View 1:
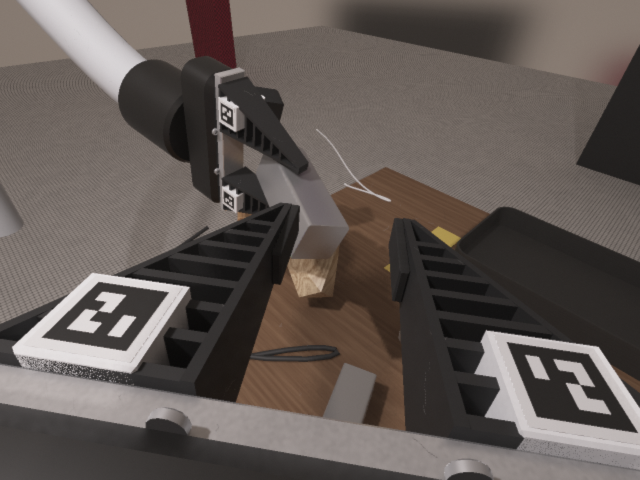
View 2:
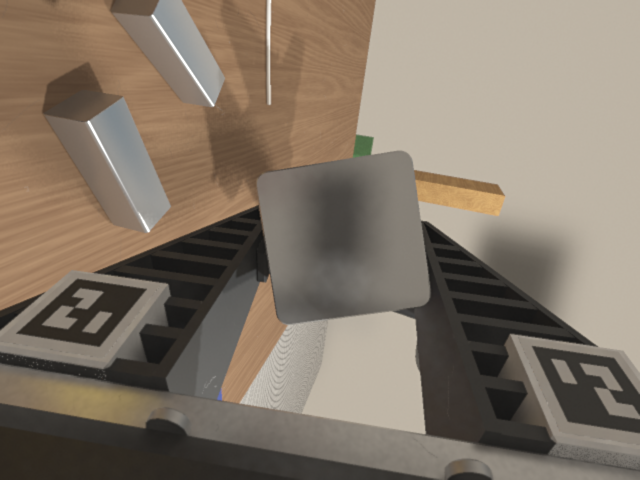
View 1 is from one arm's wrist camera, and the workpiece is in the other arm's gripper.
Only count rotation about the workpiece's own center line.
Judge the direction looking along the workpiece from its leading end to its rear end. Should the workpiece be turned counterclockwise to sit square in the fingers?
yes
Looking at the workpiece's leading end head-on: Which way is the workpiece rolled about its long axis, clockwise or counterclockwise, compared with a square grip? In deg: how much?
clockwise, 16 degrees
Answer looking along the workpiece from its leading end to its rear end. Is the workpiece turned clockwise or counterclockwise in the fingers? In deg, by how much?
clockwise, 16 degrees
